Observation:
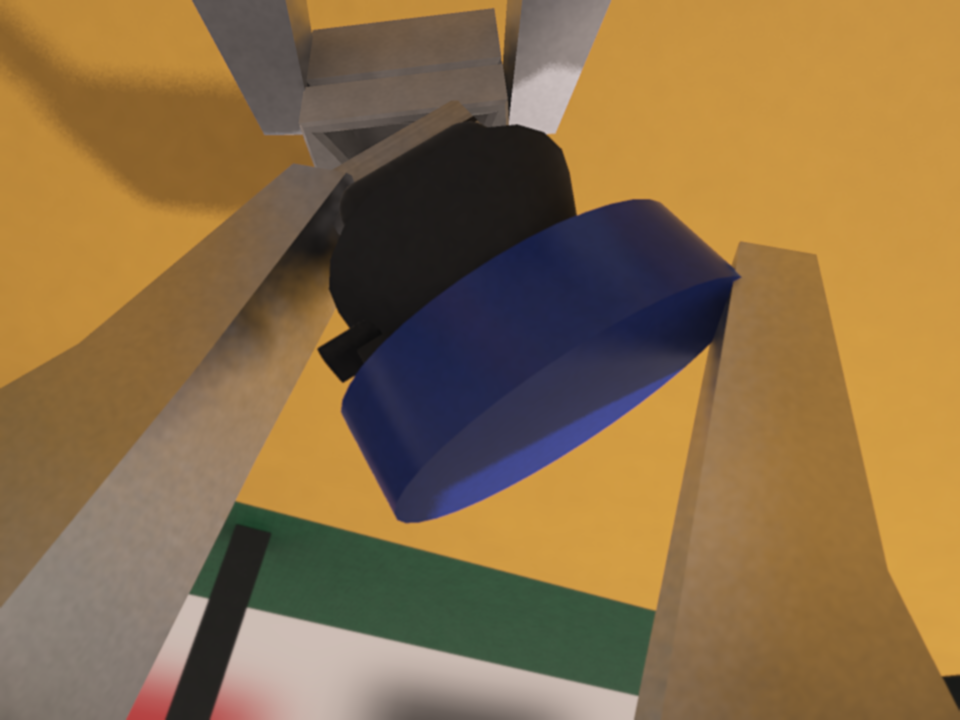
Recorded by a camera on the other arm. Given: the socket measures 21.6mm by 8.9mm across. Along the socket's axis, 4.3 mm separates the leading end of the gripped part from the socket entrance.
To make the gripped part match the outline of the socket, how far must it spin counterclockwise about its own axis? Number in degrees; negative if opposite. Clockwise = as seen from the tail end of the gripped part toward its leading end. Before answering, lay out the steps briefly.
Across its leading end, its midline runs from (326, 204) to (457, 127)
Matched to the socket, that would run from (322, 196) to (459, 136)
So it's rolled about 8° counterclockwise
Final answer: -8
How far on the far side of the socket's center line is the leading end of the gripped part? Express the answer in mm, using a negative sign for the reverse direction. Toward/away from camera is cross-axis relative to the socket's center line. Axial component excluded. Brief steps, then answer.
Leading end at (392, 165), socket at (411, 155)
Gap along the axis ≈ 4.3 mm
Pushed straight in, it lands at (392, 144)
Its miss has a component of 10.3 px towards the camera
Scale that way ≈ 6.25 px/mm
Offset = 10.3 / 6.25 = 1.6 mm
Final answer: -1.6
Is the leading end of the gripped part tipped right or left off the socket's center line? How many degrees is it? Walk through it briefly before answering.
Leading end at (392, 165)
30 mm back along its center line: (516, 322)
If it were straight, that would be at (388, 358)
The difference has a component of 127.2 px right
At about 9.68 px/mm, that's 127.2 / 9.68 = 13.1 mm
Its tail end leans asin(13.1 / 30) = 26° that way, so its leading end points left
Final answer: 26° left
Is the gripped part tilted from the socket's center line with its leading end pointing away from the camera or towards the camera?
Away
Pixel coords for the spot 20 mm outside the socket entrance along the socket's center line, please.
(412, 266)
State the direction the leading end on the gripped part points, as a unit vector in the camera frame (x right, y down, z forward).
[-0.50, -0.70, 0.51]
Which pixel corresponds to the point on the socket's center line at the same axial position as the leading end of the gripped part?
(411, 176)
